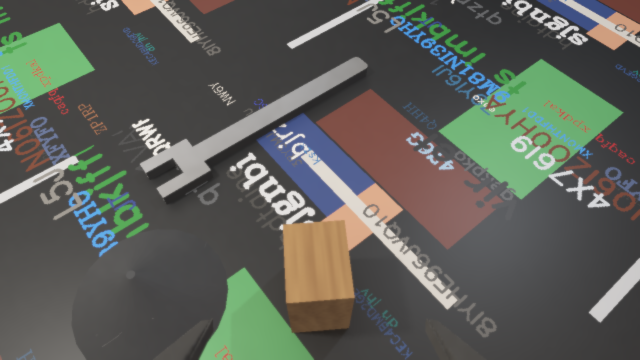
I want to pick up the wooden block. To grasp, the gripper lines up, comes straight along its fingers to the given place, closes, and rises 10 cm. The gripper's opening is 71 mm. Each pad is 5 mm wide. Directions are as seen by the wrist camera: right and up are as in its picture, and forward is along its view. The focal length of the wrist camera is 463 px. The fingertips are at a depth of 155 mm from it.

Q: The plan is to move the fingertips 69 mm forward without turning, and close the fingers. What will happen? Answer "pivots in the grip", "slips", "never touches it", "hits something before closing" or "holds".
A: holds
